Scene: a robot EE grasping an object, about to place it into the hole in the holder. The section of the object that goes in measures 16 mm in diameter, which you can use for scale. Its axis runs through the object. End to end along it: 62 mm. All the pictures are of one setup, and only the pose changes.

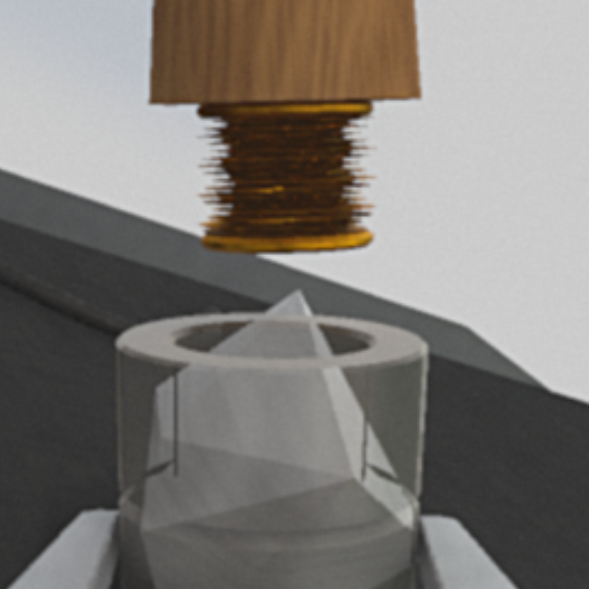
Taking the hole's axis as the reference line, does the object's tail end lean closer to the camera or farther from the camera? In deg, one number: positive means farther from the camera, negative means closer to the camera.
1

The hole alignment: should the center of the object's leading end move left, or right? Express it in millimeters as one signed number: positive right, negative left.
-1.2
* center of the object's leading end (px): [287, 246]

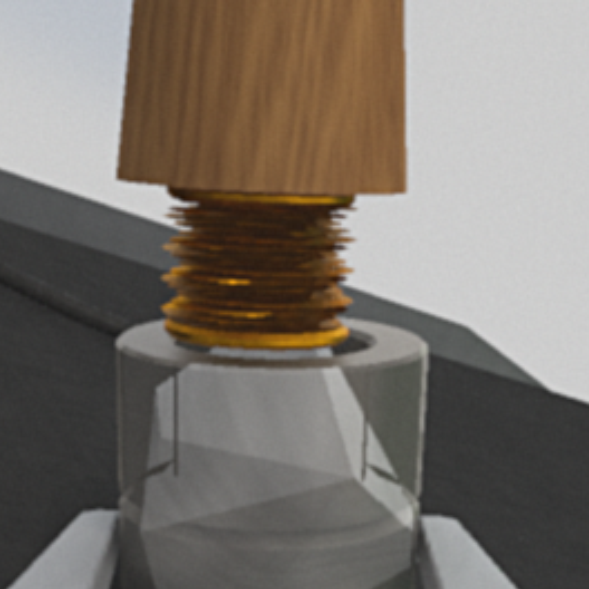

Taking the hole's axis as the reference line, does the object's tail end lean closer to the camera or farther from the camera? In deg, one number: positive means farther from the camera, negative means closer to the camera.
2

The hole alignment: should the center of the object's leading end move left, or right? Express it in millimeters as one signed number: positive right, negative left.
1.4
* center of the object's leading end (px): [255, 336]

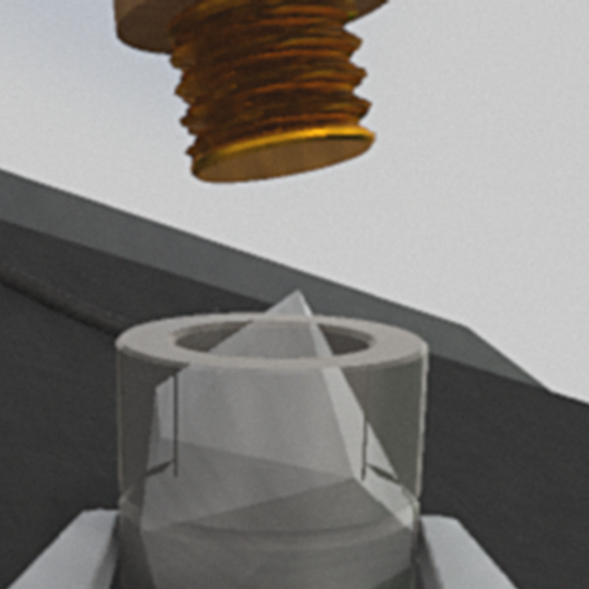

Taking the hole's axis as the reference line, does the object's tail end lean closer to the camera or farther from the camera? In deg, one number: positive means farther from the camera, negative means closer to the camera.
13

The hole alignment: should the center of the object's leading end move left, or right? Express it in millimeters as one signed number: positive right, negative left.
-0.7
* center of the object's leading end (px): [283, 163]

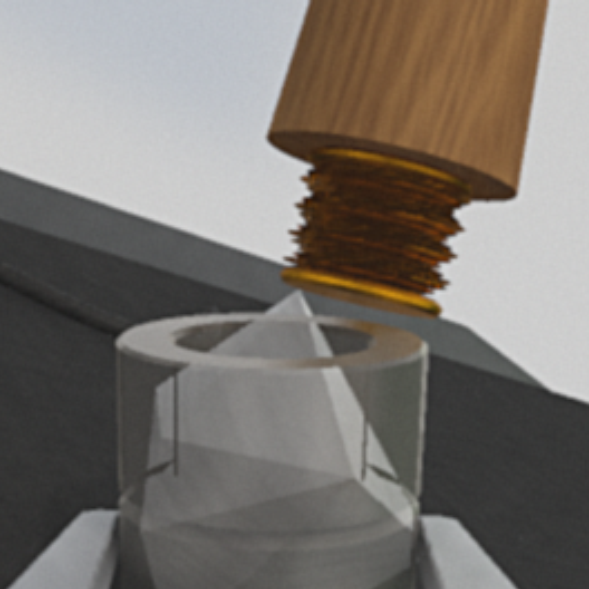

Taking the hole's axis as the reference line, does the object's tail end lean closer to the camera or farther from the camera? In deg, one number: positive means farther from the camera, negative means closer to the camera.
12

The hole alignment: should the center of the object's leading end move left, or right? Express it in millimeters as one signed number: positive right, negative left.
-7.7
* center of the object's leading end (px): [359, 300]

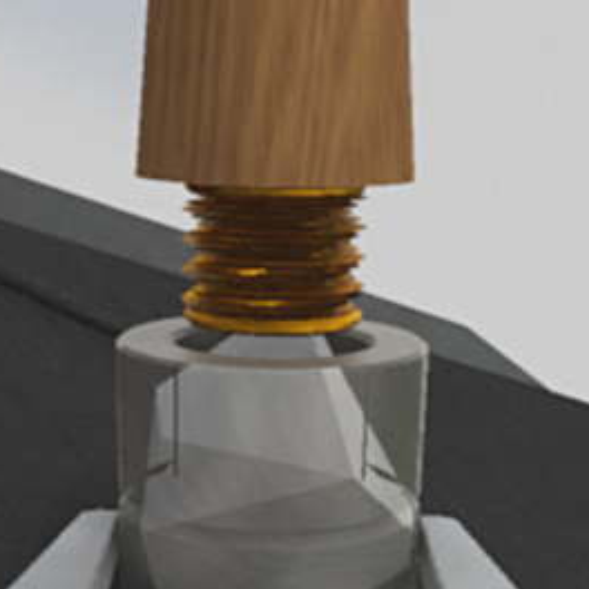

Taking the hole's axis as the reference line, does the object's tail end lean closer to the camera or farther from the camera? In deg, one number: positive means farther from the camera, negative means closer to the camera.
0

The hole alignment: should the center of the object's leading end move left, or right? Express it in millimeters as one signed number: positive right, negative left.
0.0
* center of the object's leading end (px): [272, 322]

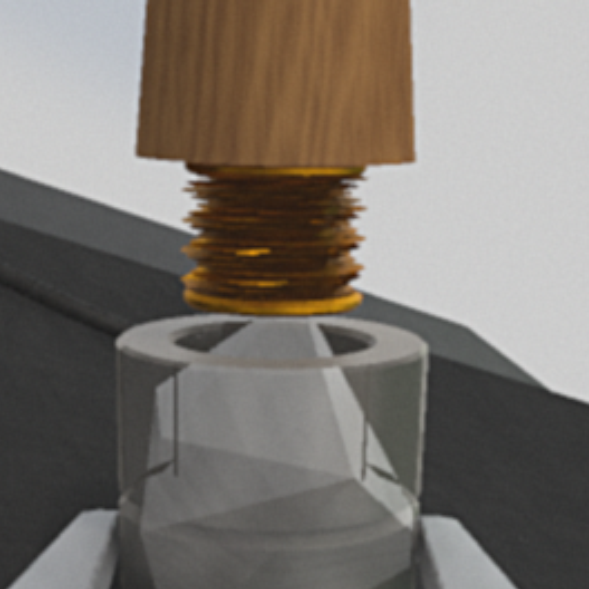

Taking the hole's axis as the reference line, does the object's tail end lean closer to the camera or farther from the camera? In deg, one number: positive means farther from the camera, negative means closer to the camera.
0

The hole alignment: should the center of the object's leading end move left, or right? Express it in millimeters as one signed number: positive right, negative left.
0.0
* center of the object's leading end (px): [272, 304]

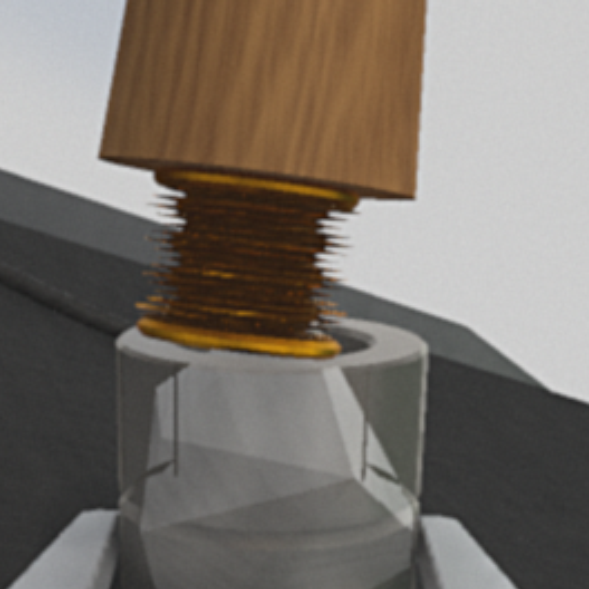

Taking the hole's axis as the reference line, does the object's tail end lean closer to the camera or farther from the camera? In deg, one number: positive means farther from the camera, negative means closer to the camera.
7

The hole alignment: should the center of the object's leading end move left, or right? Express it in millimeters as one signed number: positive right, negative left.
2.8
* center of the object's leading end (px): [237, 346]

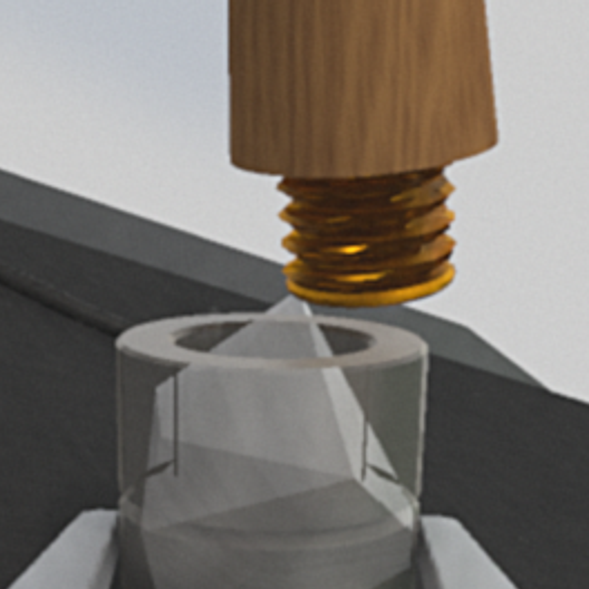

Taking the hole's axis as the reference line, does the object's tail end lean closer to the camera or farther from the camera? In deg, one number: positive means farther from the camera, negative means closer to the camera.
-8

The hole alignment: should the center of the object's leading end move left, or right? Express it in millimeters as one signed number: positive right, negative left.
-8.6
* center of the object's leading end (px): [370, 284]
